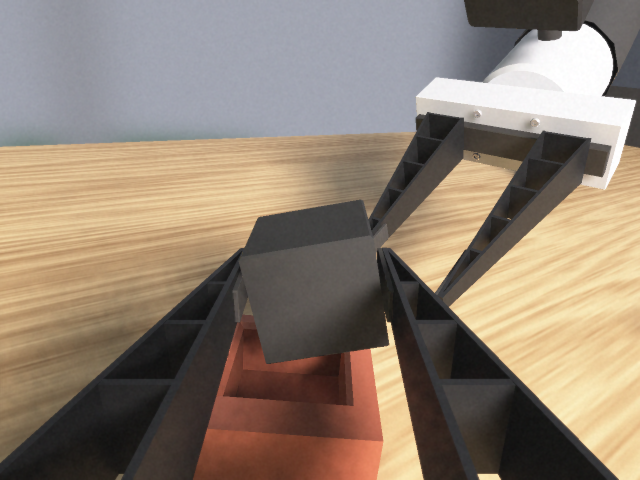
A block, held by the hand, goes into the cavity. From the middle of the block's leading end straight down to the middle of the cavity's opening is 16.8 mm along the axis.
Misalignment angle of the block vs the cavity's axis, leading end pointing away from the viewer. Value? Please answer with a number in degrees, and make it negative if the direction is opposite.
-1
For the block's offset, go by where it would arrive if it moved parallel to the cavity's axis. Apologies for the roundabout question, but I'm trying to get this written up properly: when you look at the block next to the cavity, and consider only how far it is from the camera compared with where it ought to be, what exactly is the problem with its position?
It's too close to the camera
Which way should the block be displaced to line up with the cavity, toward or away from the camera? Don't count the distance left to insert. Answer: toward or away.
away
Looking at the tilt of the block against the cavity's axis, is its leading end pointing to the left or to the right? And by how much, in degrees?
right, 15°
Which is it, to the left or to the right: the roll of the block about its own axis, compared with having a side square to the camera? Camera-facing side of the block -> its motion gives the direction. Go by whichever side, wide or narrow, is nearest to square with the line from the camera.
left
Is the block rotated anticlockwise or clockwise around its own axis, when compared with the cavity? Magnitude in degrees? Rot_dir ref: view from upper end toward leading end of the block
0°
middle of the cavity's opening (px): (290, 358)
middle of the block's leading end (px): (327, 324)
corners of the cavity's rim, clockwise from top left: (243, 324), (343, 332), (347, 401), (222, 391)
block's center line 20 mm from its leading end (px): (317, 273)
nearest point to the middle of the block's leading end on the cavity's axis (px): (292, 319)
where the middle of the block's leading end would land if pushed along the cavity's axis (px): (323, 363)
